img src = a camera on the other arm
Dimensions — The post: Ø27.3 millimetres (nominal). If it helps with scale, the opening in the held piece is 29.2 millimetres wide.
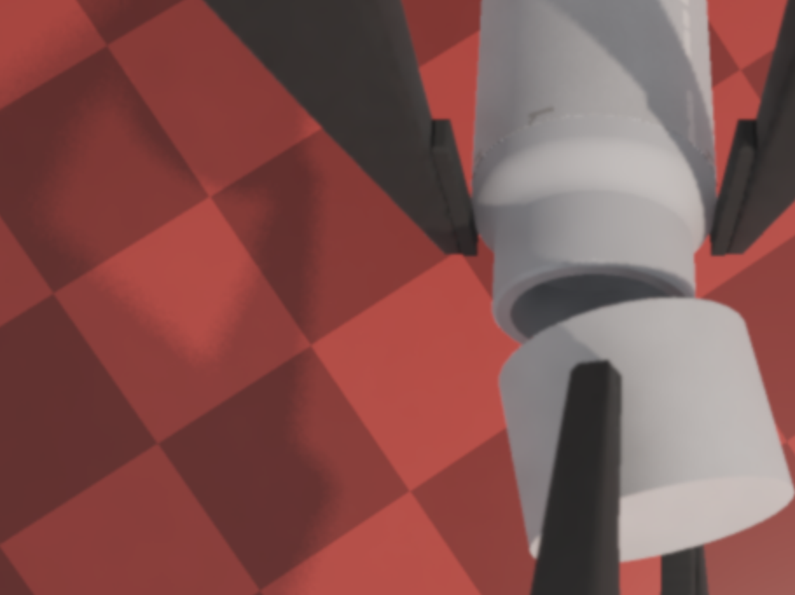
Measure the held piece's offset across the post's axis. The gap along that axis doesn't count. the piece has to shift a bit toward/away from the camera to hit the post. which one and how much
away, 2.5 mm

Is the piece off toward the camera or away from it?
toward

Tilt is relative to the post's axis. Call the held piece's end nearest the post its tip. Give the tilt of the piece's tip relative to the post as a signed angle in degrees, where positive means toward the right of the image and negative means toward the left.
-11.7°

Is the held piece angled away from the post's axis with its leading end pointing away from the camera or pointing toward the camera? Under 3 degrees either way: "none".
none
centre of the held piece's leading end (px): (622, 359)
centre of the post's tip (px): (594, 317)
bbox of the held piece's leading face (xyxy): [498, 295, 745, 411]
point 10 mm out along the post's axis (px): (594, 384)
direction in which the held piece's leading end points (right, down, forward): [-0.20, -0.91, 0.36]
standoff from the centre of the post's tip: 7.6 mm
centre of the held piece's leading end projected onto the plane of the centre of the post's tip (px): (622, 308)
